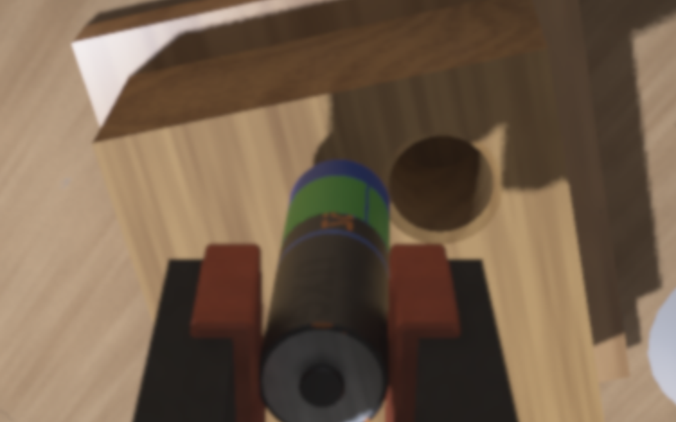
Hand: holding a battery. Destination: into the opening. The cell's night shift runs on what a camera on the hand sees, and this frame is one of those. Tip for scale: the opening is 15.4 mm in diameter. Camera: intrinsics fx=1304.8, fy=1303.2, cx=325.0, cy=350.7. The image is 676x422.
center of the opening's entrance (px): [441, 188]
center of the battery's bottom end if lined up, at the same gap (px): [443, 212]
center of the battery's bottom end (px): [339, 206]

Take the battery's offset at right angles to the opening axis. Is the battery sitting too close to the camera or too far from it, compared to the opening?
Too close
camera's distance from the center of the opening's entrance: 19.3 cm
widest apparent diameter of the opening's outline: 106 px
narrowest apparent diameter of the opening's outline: 96 px
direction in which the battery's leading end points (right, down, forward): [0.05, -0.48, 0.88]
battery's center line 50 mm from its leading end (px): [322, 383]

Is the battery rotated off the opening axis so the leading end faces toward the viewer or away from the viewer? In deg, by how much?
away, 2°
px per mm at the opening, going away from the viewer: 6.3

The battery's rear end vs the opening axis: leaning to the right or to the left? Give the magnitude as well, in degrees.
0°
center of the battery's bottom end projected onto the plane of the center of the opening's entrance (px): [341, 183]
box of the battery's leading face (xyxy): [289, 158, 390, 252]
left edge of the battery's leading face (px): [289, 206]
